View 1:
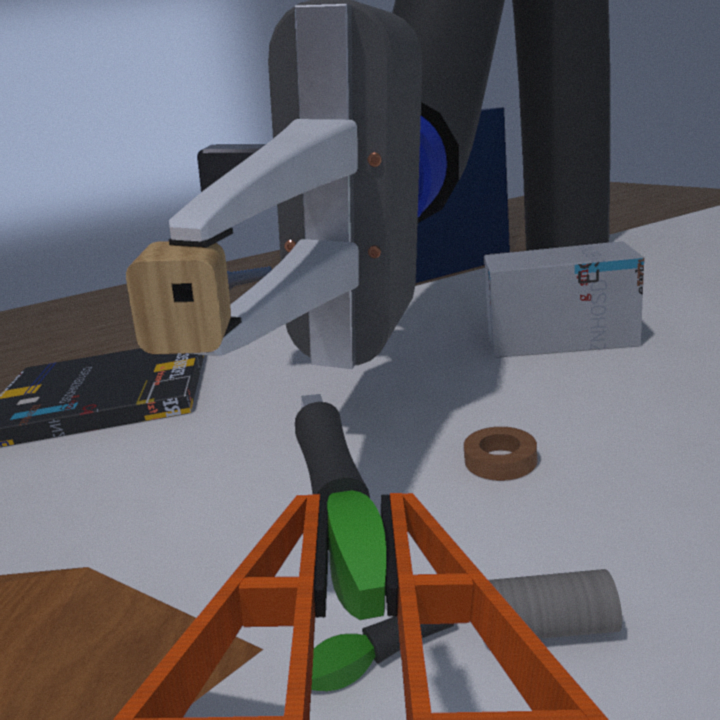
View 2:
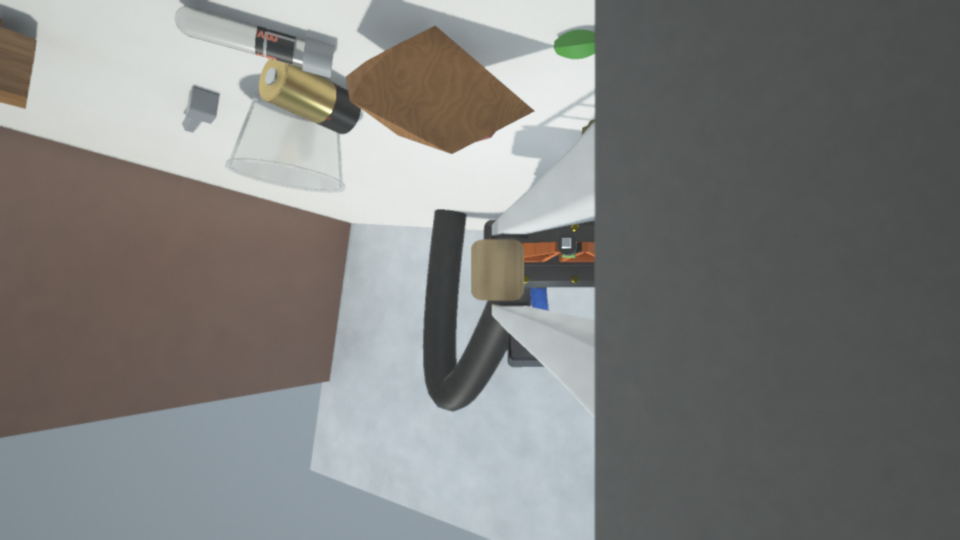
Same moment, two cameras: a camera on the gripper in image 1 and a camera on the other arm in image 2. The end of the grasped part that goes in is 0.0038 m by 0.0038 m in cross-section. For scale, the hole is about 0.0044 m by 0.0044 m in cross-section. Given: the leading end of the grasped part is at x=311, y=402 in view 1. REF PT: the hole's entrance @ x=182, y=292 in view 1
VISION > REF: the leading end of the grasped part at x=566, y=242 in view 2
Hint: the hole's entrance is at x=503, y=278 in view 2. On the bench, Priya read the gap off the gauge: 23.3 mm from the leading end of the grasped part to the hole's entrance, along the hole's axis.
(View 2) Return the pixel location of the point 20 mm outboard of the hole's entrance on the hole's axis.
x=504, y=278
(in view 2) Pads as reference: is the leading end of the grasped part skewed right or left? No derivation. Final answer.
Left
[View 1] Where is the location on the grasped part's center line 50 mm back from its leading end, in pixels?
x=369, y=593
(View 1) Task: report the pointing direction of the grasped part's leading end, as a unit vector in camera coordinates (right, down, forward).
[-0.21, -0.42, 0.88]
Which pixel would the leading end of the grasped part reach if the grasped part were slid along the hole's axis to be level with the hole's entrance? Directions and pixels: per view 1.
x=311, y=353
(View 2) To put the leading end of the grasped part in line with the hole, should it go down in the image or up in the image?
Down
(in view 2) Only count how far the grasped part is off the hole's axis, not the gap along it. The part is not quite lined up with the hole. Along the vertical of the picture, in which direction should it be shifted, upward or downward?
Downward
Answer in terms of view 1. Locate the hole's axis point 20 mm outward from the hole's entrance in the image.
x=162, y=327
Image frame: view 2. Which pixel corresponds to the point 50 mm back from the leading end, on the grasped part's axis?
x=569, y=247
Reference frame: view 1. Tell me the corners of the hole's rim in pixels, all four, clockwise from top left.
x=171, y=283, x=191, y=282, x=194, y=302, x=173, y=302
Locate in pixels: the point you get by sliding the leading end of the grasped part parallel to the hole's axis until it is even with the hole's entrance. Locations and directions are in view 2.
x=573, y=239
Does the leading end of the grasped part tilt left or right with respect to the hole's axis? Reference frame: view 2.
Left
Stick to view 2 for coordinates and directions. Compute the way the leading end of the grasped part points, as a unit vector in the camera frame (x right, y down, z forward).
[-0.22, 0.01, -0.98]
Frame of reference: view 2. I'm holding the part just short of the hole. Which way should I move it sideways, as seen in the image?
Left.
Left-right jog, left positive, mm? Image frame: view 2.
27.3 mm
